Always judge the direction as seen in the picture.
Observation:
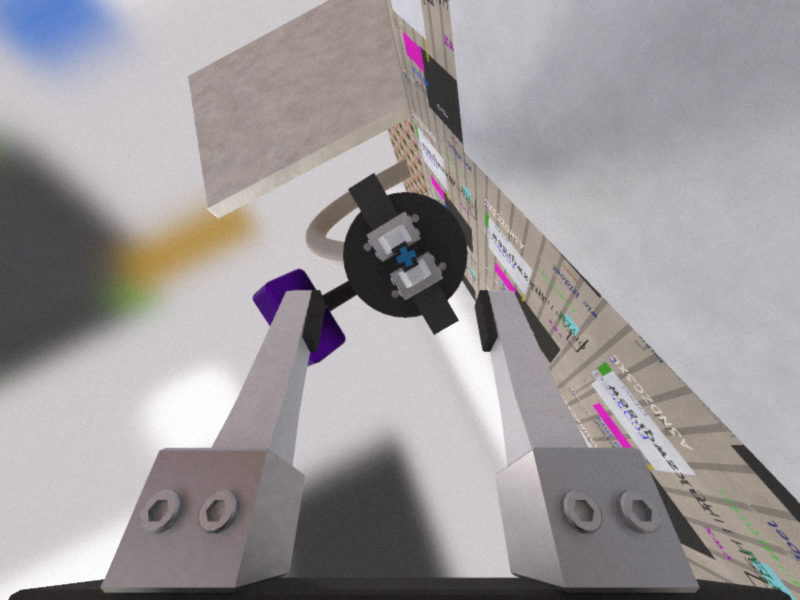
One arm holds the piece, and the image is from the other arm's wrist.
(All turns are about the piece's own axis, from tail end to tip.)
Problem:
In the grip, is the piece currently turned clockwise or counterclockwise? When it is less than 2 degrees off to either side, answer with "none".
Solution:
Clockwise
